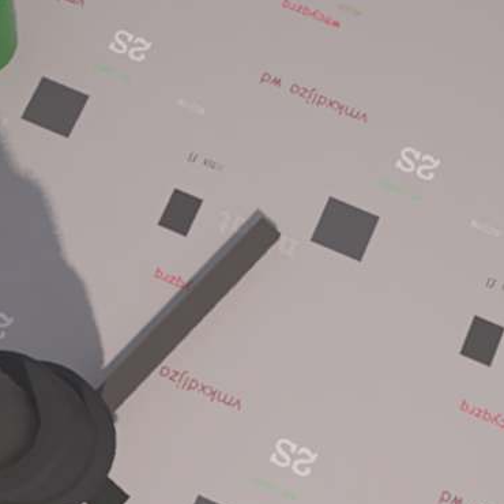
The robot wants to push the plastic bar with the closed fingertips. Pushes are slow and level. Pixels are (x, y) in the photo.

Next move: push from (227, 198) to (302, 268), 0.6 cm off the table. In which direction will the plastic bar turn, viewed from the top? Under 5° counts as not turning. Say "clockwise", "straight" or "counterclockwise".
clockwise
